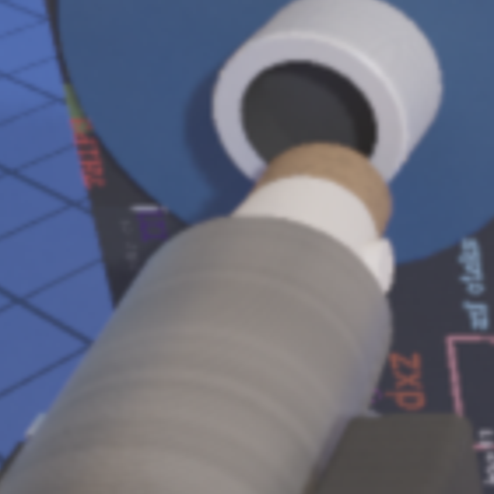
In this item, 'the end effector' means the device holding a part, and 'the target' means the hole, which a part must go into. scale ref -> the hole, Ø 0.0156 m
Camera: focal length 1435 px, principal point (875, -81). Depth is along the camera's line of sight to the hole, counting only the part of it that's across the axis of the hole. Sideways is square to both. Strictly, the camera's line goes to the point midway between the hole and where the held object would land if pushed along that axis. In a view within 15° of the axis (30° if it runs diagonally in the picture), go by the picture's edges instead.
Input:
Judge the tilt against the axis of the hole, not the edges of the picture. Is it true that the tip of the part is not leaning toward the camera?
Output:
Yes

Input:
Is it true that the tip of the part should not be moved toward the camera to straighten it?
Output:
No

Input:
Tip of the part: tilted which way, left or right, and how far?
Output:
6° to the left

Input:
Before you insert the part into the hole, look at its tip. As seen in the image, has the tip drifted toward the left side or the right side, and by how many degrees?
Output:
The left side, 6 degrees

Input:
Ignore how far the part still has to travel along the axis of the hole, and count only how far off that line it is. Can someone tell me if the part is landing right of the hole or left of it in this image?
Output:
It's landing right of it.

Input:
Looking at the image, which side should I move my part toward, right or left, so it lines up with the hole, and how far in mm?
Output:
Left, 6.5 mm

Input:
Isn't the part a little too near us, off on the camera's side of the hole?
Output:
No

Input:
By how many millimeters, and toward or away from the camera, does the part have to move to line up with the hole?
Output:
4.3 mm toward the camera.

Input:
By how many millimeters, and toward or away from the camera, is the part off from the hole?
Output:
4.3 mm away from the camera.
